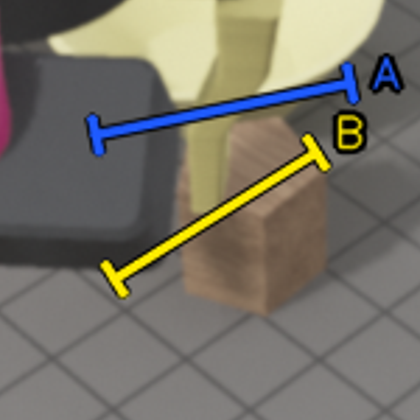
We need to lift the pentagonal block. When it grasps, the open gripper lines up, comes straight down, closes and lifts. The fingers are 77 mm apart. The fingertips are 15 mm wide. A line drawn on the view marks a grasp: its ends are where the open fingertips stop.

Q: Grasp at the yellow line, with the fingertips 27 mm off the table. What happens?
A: It's held firmly, and lifts cleanly.
